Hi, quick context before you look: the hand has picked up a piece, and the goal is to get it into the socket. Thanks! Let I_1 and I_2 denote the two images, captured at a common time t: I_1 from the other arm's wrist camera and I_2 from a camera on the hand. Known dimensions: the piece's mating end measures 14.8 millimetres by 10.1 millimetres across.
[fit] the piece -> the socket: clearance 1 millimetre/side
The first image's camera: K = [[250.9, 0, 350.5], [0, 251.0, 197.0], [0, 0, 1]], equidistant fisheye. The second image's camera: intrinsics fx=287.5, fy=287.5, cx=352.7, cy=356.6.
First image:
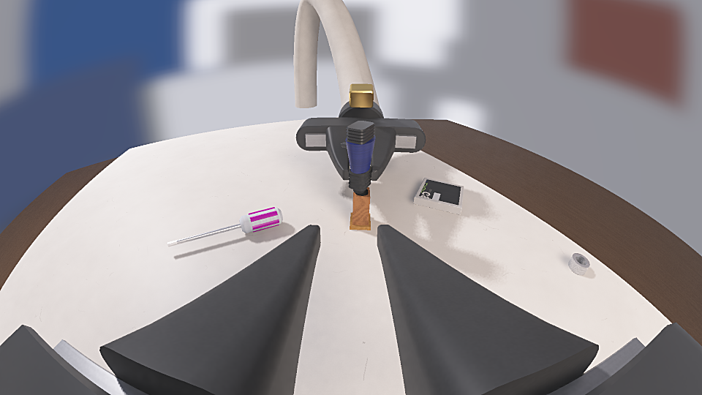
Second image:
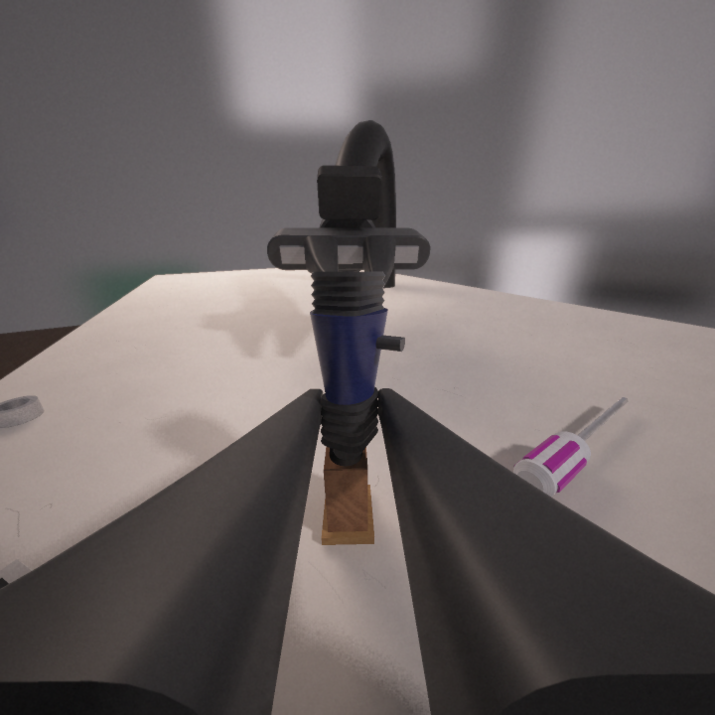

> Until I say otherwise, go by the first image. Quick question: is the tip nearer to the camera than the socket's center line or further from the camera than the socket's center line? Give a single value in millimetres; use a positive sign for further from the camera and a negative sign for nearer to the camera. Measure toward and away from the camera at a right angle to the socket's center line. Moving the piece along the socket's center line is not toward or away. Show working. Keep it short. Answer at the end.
The first image: tip at [359, 189], socket at [361, 191]
The second image: tip at [350, 448], socket at [346, 449]
Let g be the gap along the axis, d the offset away from the first image's camera, and s the offset to the right in the first image
s ≈ -1.7 mm
In the first image it looks 1.6 mm out along the axis: 0.89 g + 0.45 d = 1.6
In the second image it looks 0.3 mm out along the axis: 0.76 g - 0.64 d + 0.03 s = 0.3
Solving: g = 1.3 mm, d = 1.0 mm
Answer: +1.0
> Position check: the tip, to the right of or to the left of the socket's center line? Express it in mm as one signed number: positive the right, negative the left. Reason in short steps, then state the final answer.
Tip at [359, 189], socket at [361, 191]
Gap along the axis ≈ 1.3 mm
Pushed straight in, it lands at [359, 191]
Its miss has a component of 1.9 px to the left
Scale that way ≈ 1.09 px/mm
Offset = 1.9 / 1.09 = 1.7 mm
Answer: -1.7
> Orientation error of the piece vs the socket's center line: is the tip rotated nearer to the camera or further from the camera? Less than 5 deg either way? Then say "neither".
Further
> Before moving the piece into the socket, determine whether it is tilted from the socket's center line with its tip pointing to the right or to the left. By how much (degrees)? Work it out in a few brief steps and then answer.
Tip at [359, 189]
50 mm back along its center line: [360, 138]
If it were straight, that would be at [362, 136]
The difference has a component of 1.1 px to the left
At about 1.2 px/mm, that's 1.1 / 1.2 = 0.9 mm
Its top leans asin(0.9 / 50) = 1° that way, so its tip points to the right
Answer: Right, 1 deg
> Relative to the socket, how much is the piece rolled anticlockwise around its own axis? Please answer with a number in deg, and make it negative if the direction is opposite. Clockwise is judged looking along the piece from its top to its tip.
-27
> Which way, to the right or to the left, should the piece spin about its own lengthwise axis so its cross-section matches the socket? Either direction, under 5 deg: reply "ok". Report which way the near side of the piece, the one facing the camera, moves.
Right
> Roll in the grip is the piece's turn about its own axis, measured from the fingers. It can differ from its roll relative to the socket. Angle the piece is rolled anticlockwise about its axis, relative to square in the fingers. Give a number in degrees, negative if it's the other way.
-27
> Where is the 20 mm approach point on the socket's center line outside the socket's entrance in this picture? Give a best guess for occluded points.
[362, 171]
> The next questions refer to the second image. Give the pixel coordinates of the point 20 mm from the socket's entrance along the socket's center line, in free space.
[344, 403]
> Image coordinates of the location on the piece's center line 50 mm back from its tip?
[350, 311]
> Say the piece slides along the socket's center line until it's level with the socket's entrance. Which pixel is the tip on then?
[350, 451]
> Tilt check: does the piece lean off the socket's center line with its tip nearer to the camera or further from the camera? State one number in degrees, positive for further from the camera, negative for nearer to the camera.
-6
